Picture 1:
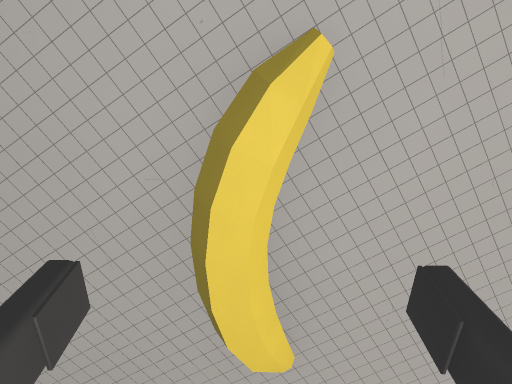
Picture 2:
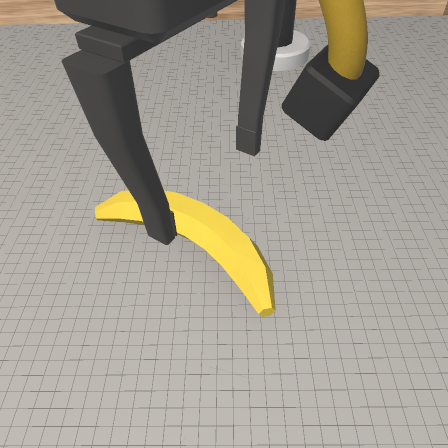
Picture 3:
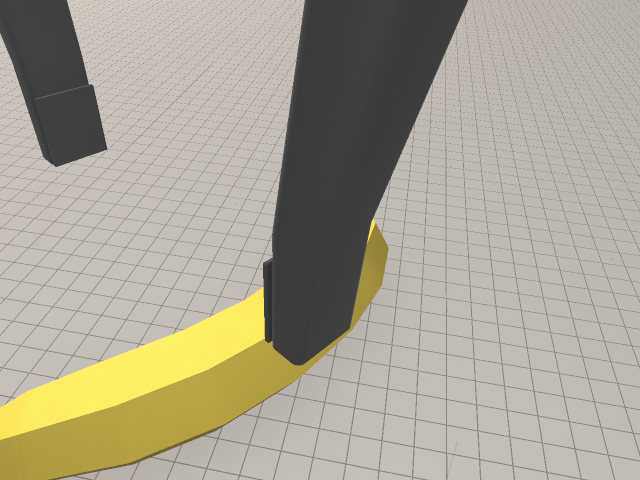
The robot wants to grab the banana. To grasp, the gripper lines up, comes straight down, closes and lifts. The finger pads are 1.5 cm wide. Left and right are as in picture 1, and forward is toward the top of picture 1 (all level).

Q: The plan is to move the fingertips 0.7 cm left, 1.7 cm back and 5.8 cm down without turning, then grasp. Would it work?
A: Yes

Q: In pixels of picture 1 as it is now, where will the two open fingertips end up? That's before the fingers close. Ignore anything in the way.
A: (138, 229) and (332, 232)
